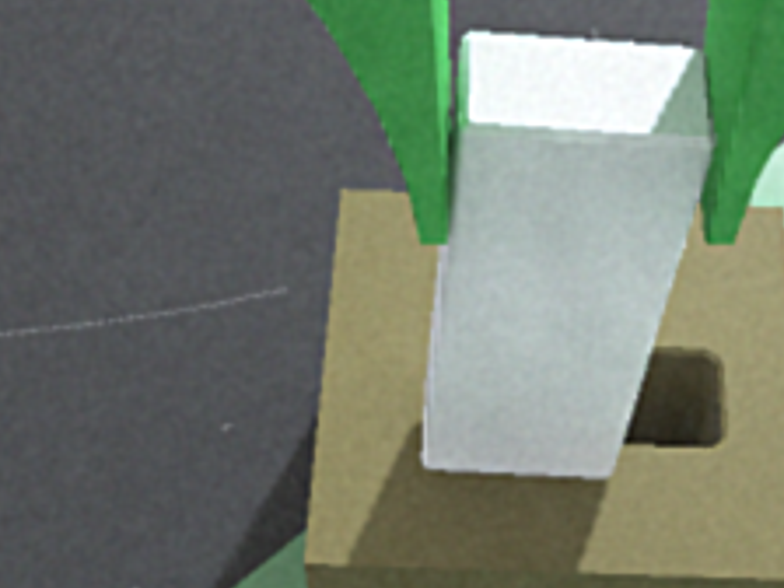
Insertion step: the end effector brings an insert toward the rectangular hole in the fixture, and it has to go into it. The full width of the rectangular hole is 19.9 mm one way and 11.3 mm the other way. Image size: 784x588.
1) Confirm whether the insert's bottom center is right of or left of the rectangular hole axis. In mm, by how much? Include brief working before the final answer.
Bottom at (517, 432), rectangular hole at (622, 395)
Gap along the axis ≈ 0.8 mm
Pushed straight in, it lands at (517, 436)
Its miss has a component of 98.6 px left
Scale that way ≈ 10.08 px/mm
Offset = 98.6 / 10.08 = 9.8 mm
So: 9.8 mm left
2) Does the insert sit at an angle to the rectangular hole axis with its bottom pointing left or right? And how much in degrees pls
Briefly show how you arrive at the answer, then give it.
Bottom at (517, 432)
30 mm back along its center line: (555, 247)
If it were straight, that would be at (534, 235)
The difference has a component of 22.3 px right
At about 12.14 px/mm, that's 22.3 / 12.14 = 1.8 mm
Its top leans asin(1.8 / 30) = 3° that way, so its bottom points left
So: 3° left
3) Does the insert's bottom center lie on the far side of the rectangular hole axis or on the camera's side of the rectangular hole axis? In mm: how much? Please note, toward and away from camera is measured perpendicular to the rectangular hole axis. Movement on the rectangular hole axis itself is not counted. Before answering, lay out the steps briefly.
Bottom at (517, 432), rectangular hole at (622, 395)
Gap along the axis ≈ 0.8 mm
Pushed straight in, it lands at (517, 436)
Its miss has a component of 55.3 px towards the camera
Scale that way ≈ 8.4 px/mm
Offset = 55.3 / 8.4 = 6.6 mm
So: 6.6 mm to the camera's side
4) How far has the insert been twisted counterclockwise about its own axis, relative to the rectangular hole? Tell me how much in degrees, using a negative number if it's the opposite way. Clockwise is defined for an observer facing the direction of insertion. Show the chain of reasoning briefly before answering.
Across its bottom, its midline runs from (430, 427) to (604, 437)
Matched to the rectangular hole, that would run from (430, 426) to (604, 438)
So it's rolled about 1° counterclockwise
So: 1
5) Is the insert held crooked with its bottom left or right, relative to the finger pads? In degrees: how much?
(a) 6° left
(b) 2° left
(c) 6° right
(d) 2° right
a
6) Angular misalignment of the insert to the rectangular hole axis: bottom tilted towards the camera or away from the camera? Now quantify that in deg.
2° away
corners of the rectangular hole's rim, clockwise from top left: (523, 345), (717, 352), (724, 446), (522, 439)
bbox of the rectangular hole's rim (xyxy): [522, 345, 724, 446]
